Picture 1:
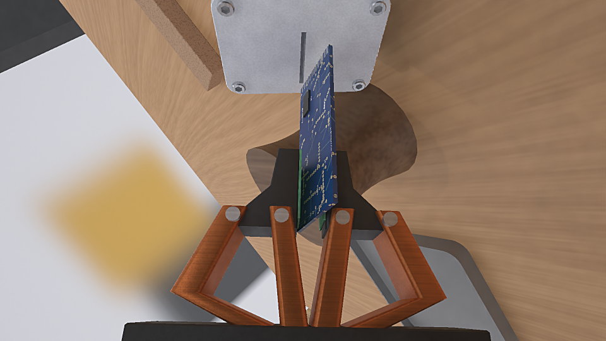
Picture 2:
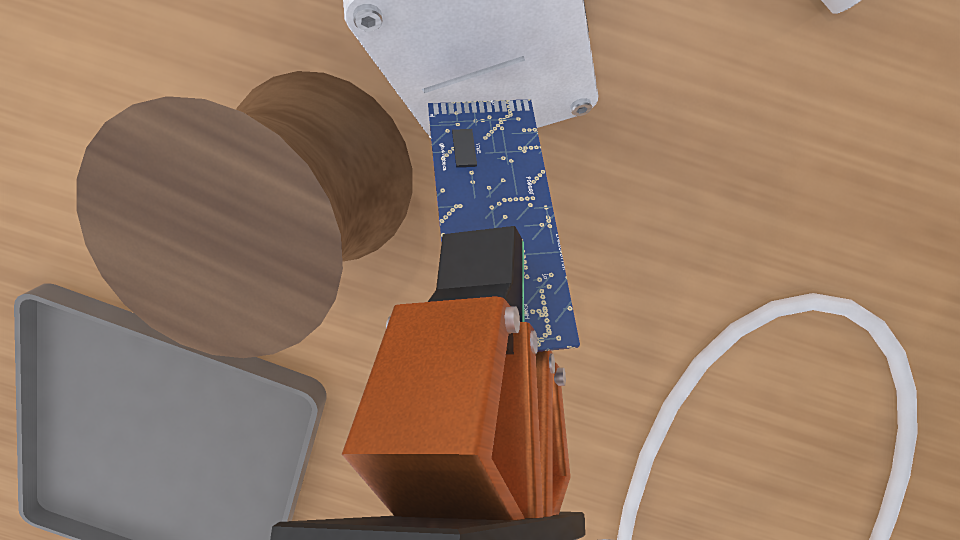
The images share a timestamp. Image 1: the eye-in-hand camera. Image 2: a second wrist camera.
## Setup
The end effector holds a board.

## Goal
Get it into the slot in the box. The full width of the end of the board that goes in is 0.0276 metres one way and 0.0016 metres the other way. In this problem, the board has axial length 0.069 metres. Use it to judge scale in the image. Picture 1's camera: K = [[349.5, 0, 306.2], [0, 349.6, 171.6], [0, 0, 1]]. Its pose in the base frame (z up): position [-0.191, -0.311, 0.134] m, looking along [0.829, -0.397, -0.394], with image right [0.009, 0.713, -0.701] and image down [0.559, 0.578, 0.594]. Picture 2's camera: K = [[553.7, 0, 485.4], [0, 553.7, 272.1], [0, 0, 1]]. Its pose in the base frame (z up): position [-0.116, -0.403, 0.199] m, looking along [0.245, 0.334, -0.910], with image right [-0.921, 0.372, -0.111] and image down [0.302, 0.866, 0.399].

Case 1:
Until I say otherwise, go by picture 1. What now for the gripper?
Swing the board's tail end 5° right, pivoting on its tip. Turn it 22° counterclockwise, as seen from its tail end. Shift the board 5.2 mm left and 1.2 mm closer to the camera. Then slide it straight in.
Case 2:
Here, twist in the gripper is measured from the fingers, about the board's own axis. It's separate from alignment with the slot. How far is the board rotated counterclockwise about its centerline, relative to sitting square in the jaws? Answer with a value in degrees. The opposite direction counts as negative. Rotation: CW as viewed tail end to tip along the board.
-22
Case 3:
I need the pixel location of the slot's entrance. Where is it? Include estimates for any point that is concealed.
(302, 59)
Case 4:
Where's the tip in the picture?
(315, 68)
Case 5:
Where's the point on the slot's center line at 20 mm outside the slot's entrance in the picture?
(306, 94)
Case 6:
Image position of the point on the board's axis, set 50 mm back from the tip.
(315, 168)
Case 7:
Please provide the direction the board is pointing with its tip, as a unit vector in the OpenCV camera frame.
[0.01, -0.86, 0.51]
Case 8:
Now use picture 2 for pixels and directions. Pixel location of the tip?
(479, 102)
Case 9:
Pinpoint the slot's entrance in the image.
(472, 75)
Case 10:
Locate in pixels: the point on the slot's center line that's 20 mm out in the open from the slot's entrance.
(484, 140)
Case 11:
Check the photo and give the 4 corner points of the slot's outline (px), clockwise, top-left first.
(421, 89), (523, 55), (525, 60), (424, 93)
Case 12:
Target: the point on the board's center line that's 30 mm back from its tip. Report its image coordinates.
(494, 198)
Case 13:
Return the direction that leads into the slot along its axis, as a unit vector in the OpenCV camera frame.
[-0.15, -0.93, 0.33]
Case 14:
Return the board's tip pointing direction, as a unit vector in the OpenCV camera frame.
[-0.12, -0.90, 0.41]
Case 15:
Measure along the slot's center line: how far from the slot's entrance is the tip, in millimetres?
4.9 mm
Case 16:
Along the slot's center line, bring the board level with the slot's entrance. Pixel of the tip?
(477, 87)
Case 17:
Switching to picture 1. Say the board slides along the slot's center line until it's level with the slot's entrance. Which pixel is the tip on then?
(314, 60)
